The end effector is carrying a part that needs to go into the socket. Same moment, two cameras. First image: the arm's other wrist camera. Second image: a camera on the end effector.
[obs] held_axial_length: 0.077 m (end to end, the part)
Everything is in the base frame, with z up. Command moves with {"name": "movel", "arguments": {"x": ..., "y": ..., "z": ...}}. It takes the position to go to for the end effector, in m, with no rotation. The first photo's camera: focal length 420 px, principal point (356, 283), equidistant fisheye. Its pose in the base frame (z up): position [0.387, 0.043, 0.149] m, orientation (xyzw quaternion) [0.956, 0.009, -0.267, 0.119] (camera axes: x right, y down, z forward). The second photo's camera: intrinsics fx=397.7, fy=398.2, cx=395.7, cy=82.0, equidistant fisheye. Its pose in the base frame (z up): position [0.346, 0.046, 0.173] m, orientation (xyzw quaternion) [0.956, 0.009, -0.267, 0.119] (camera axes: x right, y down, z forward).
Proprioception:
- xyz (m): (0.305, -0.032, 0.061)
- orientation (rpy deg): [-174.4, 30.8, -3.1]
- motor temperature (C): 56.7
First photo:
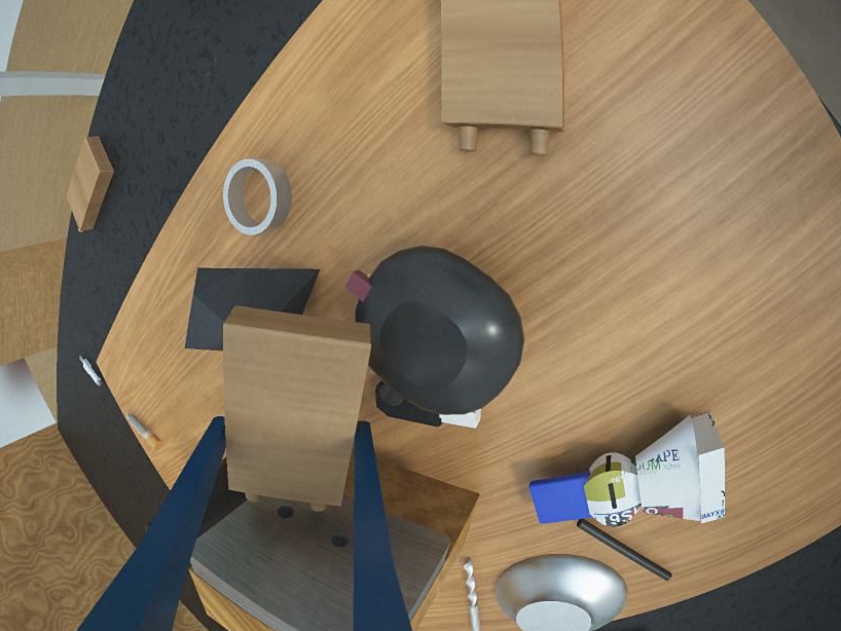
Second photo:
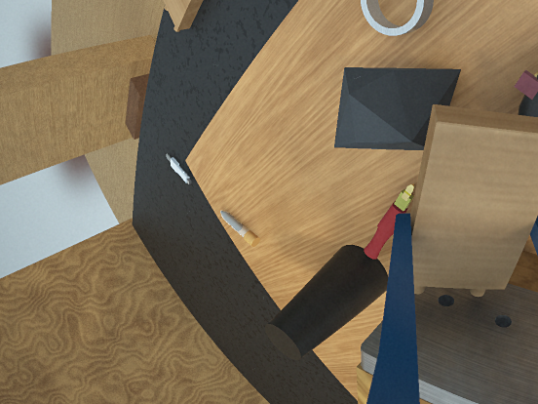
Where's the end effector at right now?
(0.305, -0.032, 0.061)

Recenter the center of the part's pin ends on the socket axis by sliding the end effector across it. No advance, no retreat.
{"name": "movel", "arguments": {"x": 0.318, "y": -0.033, "z": 0.062}}

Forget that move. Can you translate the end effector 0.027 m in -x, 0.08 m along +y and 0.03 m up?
{"name": "movel", "arguments": {"x": 0.278, "y": 0.048, "z": 0.091}}
